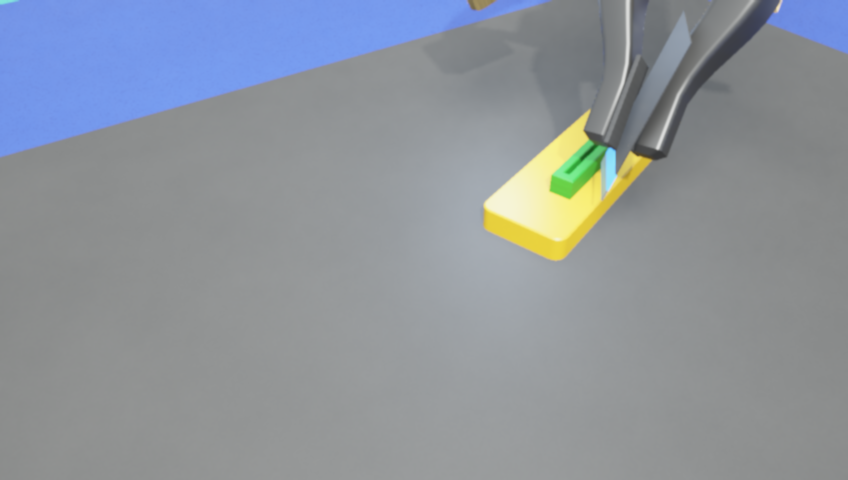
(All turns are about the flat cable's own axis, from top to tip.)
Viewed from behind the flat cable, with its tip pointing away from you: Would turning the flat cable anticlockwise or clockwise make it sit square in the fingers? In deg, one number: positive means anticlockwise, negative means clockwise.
-28
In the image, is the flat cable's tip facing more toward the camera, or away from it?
away
